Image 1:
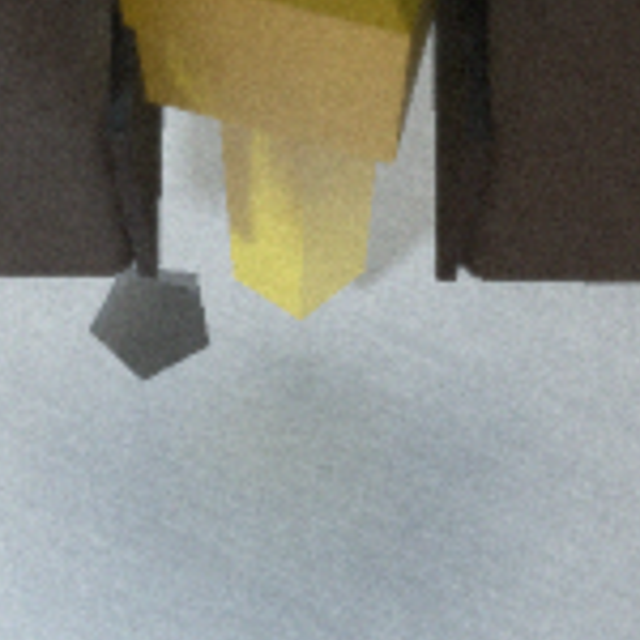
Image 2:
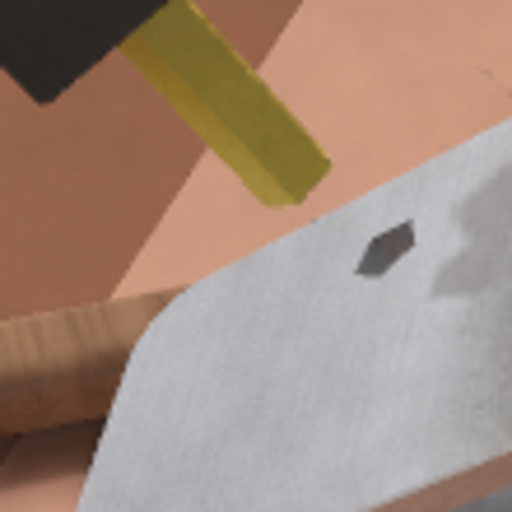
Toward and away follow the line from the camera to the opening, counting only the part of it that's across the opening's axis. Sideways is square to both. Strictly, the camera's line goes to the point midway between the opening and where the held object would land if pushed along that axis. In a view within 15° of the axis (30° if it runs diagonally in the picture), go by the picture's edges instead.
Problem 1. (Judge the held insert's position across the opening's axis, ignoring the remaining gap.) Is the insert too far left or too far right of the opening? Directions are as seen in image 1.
right
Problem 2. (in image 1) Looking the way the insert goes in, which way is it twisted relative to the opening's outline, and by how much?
Counterclockwise, 10°
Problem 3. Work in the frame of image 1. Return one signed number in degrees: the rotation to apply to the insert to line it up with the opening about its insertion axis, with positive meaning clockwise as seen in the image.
10
